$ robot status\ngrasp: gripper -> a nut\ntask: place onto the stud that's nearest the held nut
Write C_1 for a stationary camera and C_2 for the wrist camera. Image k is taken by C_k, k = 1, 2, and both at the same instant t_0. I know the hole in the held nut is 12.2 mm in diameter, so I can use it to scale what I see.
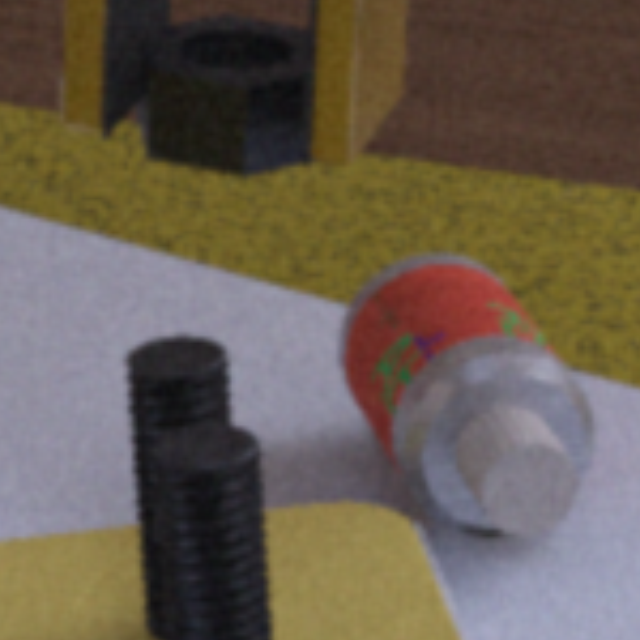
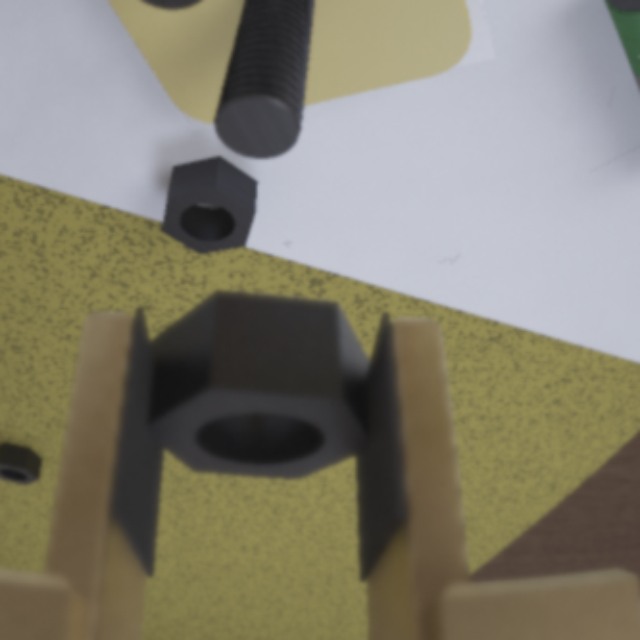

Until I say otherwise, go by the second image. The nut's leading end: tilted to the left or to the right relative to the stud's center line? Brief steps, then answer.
Leading end at x=261, y=347
10 mm back along its center line: x=259, y=438
If it were straight, that would be at x=249, y=438
The difference has a component of 10.8 px to the right
At about 10.7 px/mm, that's 10.8 / 10.7 = 1.0 mm
Its tail end leans asin(1.0 / 10) = 6° that way, so its leading end points to the left
=> left

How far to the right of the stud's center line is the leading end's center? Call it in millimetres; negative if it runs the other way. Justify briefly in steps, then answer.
Leading end at x=261, y=347, stud at x=256, y=130
Gap along the axis ≈ 34.2 mm
Pushed straight on, it lands at x=292, y=122
Its miss has a component of 34.0 px to the right
Scale that way ≈ 7.6 px/mm
Offset = 34.0 / 7.6 = 4.5 mm
=> 4.5

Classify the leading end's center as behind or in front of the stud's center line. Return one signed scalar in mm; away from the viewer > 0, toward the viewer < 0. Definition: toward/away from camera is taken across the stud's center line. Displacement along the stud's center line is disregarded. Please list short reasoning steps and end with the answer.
The second image: leading end at x=261, y=347, stud at x=256, y=130
The first image: leading end at x=232, y=140, stud at x=205, y=443
Let g be the gap along the axis, d the offset away from the second image's camera, and s the offset to the right in the second image
s ≈ 4.5 mm
In the second image it looks 21.2 mm out along the axis: 0.67 g + 0.74 d - 0.03 s = 21.2
In the first image it looks 31.5 mm out along the axis: 0.92 g - 0.37 d - 0.16 s = 31.5
Solving: g = 34.2 mm, d = -2.1 mm
=> -2.1

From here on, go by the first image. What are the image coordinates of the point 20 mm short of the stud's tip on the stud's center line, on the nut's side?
x=193, y=270

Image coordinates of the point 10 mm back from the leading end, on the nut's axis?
x=236, y=50

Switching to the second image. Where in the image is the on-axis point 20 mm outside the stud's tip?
x=235, y=246

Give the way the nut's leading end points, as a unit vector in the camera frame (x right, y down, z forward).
[0.03, -0.77, 0.64]

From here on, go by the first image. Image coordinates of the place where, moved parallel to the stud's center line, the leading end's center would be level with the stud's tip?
x=252, y=438
